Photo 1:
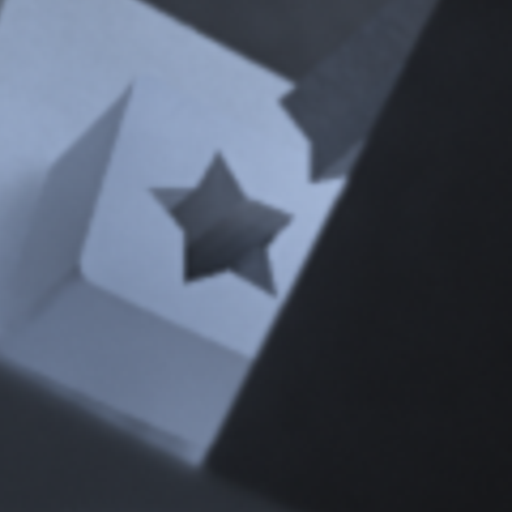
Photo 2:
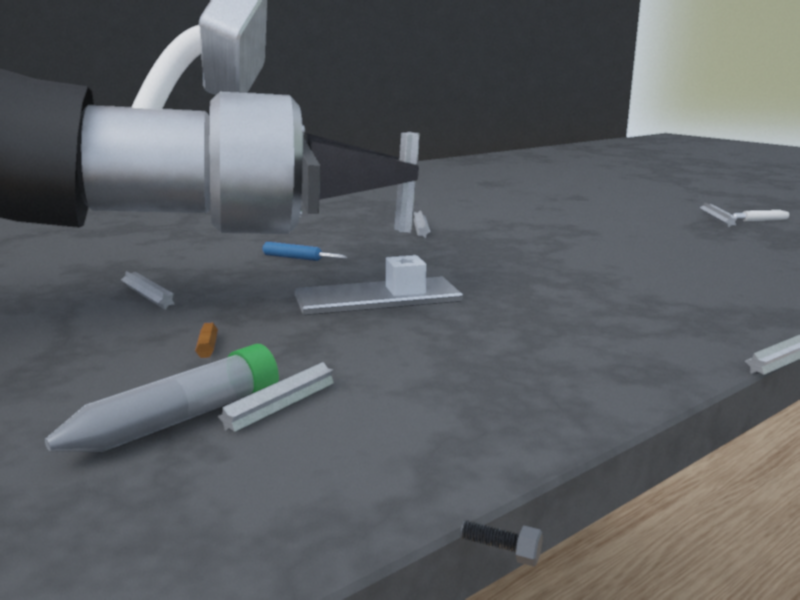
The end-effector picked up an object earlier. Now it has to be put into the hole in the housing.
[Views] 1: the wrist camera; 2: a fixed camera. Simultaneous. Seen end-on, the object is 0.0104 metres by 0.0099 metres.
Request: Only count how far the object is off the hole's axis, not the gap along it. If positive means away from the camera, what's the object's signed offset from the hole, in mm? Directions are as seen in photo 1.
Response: -1.2 mm
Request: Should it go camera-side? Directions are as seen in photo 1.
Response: No.
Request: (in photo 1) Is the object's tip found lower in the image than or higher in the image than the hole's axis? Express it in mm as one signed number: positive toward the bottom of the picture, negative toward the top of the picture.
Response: 0.5
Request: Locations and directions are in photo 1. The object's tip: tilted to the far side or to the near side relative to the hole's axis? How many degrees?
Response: 4° to the near side
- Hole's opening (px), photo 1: [225, 227]
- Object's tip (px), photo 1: [342, 140]
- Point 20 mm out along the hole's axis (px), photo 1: [354, 119]
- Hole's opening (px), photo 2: [405, 261]
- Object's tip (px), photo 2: [403, 230]
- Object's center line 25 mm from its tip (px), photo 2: [406, 188]
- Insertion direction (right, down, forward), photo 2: [0.00, 0.94, 0.33]
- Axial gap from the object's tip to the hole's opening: 18.9 mm
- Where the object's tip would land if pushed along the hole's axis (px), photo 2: [403, 261]
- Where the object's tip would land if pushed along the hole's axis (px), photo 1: [220, 240]
